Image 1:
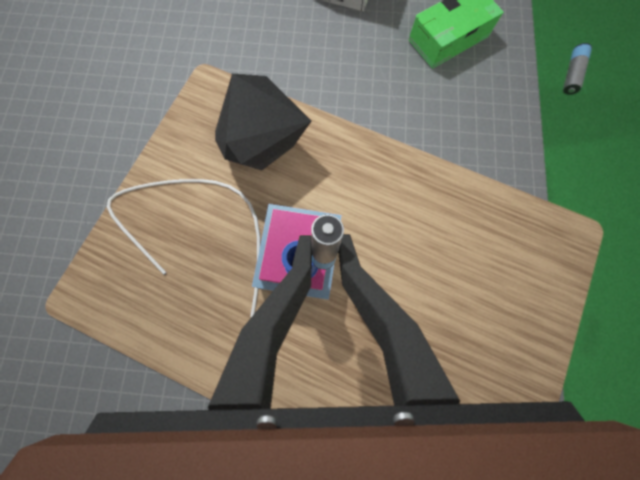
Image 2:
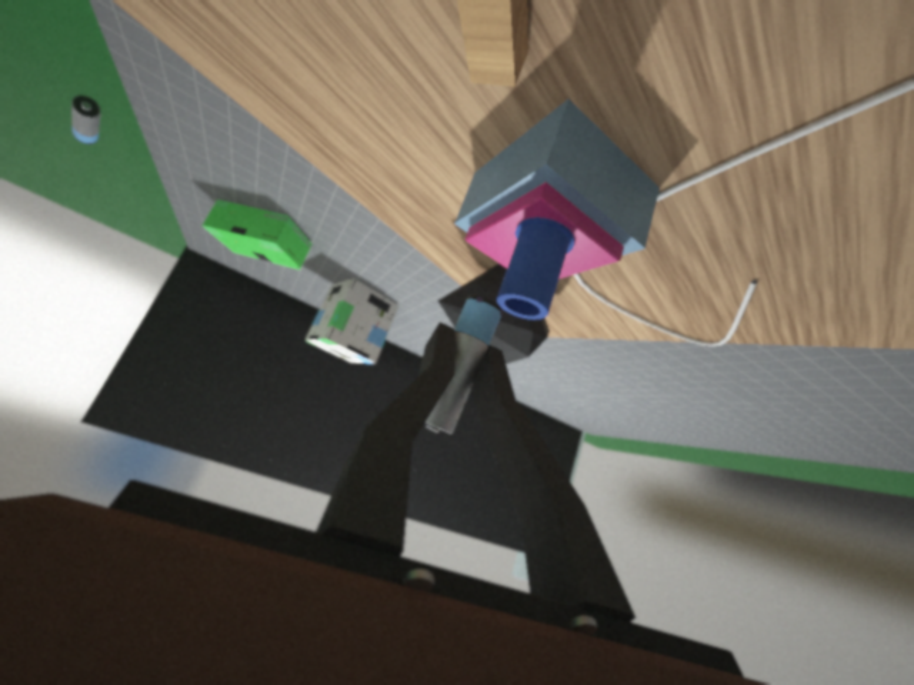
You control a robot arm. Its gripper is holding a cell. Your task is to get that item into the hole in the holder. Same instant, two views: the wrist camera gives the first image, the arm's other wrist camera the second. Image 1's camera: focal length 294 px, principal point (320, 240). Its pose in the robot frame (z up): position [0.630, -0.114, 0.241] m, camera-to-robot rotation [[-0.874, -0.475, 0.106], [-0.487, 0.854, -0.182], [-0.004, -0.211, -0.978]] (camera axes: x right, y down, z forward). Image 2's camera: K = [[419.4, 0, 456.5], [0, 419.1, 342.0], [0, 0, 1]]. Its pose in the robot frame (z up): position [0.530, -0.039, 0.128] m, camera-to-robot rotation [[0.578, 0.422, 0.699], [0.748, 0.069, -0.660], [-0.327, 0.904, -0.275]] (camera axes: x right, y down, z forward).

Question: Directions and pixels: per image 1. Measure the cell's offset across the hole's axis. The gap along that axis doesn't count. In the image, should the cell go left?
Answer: Yes

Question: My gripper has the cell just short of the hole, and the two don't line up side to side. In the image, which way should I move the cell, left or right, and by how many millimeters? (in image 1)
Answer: Left, 15.6 mm

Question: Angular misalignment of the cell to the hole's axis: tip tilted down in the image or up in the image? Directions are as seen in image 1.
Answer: down

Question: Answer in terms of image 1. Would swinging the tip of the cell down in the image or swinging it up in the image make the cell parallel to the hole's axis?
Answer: up

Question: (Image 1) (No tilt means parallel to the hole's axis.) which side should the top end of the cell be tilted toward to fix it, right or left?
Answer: left

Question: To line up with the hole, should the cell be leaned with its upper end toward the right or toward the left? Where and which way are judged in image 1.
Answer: Its upper end should be leaned toward the left.

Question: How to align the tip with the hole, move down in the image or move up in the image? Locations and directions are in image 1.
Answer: up
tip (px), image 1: (323, 258)
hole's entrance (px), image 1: (298, 256)
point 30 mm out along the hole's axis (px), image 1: (293, 248)
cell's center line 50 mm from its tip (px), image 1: (327, 229)
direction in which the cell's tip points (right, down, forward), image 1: [-0.02, 0.31, 0.95]
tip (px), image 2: (485, 303)
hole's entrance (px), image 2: (522, 307)
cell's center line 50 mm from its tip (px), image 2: (433, 426)
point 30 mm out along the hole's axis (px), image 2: (499, 377)
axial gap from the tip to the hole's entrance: 6.1 mm
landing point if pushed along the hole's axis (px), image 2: (490, 289)
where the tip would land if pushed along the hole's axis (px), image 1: (323, 259)
